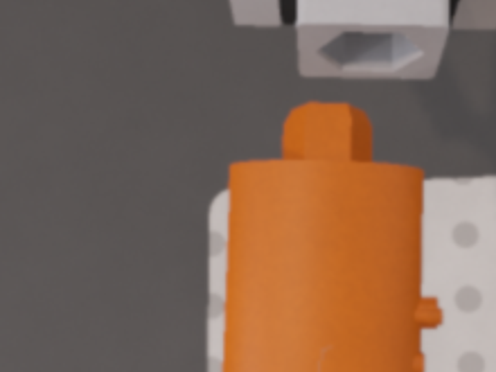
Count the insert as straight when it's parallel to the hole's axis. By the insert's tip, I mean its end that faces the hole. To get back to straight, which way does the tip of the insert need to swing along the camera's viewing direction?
Away from the camera

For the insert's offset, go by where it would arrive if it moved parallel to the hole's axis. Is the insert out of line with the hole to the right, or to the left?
left
